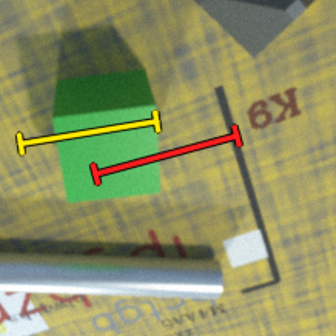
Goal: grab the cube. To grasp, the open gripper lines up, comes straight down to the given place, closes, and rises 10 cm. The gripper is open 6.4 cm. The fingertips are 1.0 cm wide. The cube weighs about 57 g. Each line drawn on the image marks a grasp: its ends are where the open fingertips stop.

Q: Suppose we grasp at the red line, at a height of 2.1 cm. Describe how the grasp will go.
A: A finger hits the cube on the way in.
